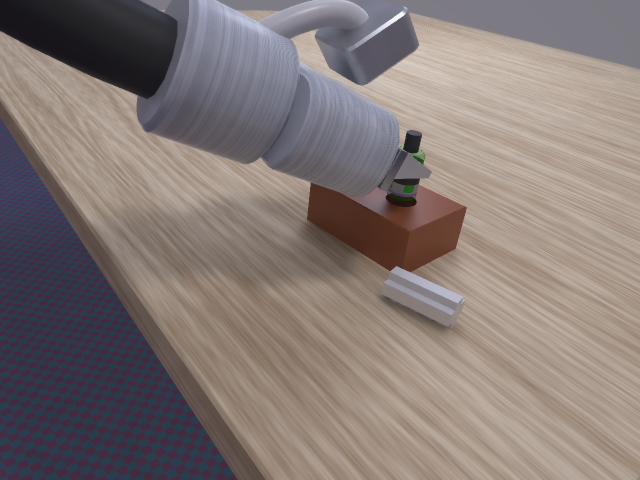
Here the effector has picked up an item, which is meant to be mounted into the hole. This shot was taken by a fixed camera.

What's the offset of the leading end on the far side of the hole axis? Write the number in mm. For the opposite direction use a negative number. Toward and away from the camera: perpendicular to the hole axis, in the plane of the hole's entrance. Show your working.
Leading end at [400, 196], hole at [401, 199]
Gap along the axis ≈ 2.6 mm
Pushed straight in, it lands at [400, 200]
Its miss has a component of 0.5 px nearer to the camera
Scale that way ≈ 0.61 px/mm
Offset = 0.5 / 0.61 = 0.8 mm
=> -0.8
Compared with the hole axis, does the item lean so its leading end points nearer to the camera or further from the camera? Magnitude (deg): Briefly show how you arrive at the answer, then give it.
Leading end at [400, 196]
30 mm back along its center line: [409, 156]
If it were straight, that would be at [408, 155]
The difference has a component of 0.3 px nearer to the camera
At about 0.53 px/mm, that's 0.3 / 0.53 = 0.6 mm
Its top leans asin(0.6 / 30) = 1° that way, so its leading end points further from the camera
=> 1° further
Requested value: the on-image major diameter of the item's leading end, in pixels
24
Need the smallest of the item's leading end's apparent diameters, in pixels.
10
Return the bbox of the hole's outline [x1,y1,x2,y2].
[385, 192, 416, 206]
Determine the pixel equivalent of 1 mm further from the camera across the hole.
0.6
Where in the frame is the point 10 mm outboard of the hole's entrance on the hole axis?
[403, 186]
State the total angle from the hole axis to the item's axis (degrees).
1
